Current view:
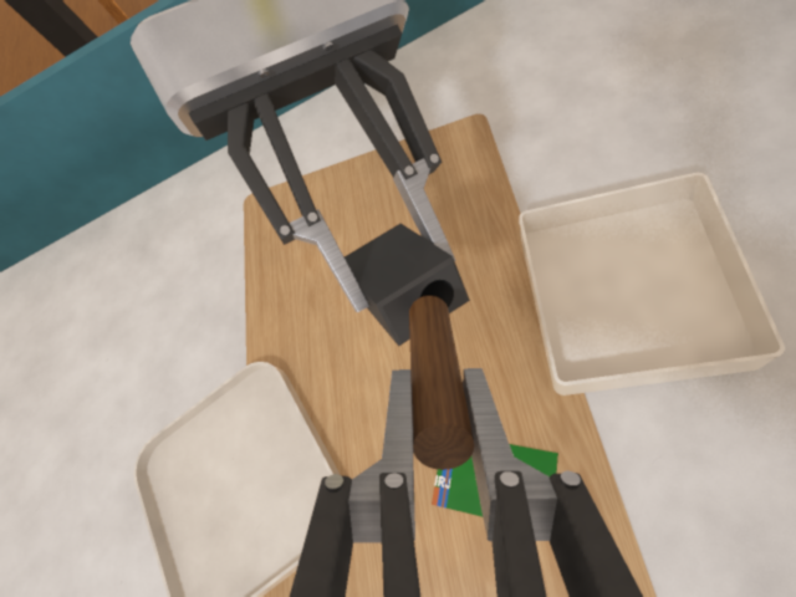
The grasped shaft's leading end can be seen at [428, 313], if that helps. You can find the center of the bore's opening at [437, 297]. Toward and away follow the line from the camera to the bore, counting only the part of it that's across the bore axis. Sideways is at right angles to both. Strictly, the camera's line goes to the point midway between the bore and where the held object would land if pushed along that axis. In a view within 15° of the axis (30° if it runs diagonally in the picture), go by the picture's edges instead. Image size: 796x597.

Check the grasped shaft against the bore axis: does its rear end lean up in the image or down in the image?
Down
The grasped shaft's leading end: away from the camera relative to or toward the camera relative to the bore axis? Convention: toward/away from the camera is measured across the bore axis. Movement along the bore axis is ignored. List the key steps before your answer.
Tip at [428, 313], bore at [437, 297]
Gap along the axis ≈ 7.7 mm
Pushed straight in, it lands at [421, 307]
Its miss has a component of 5.2 px toward the camera
Scale that way ≈ 1.64 px/mm
Offset = 5.2 / 1.64 = 3.2 mm
So: Toward
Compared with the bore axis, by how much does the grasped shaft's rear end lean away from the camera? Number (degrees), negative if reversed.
-16
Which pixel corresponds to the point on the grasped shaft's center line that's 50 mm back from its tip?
[435, 376]
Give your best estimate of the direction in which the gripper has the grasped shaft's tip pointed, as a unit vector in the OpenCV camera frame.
[0.01, -0.44, 0.90]
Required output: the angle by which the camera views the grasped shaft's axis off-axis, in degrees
28°
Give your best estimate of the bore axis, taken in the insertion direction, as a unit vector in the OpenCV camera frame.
[-0.39, -0.39, 0.83]
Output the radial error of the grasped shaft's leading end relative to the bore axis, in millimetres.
9.0 mm
